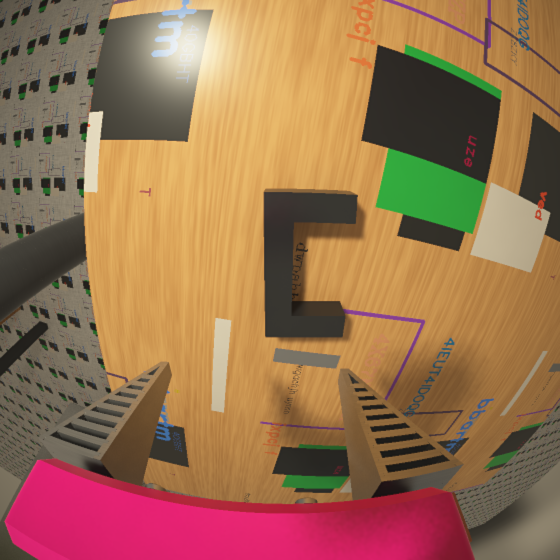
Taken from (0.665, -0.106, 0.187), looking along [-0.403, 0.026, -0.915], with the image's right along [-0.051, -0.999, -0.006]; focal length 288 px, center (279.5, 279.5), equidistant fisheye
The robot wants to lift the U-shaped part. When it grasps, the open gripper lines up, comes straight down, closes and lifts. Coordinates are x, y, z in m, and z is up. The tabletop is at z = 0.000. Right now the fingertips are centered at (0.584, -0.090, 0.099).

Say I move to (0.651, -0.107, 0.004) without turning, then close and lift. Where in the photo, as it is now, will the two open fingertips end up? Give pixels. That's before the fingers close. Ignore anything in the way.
(227, 182) and (340, 185)

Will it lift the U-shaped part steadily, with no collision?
No.

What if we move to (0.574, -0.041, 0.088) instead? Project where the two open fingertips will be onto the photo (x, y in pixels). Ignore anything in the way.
(100, 364) and (229, 378)

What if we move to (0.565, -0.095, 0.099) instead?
(189, 399) and (344, 404)

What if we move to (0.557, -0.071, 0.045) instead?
(179, 345) and (291, 350)

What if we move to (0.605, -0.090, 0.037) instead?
(197, 270) and (322, 272)
